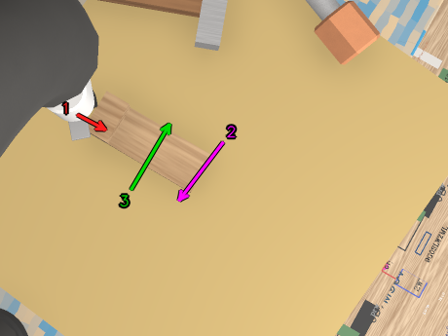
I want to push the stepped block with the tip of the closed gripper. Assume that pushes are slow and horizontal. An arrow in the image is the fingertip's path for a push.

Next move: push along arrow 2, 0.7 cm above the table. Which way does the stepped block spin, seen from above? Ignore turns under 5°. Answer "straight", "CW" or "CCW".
CW
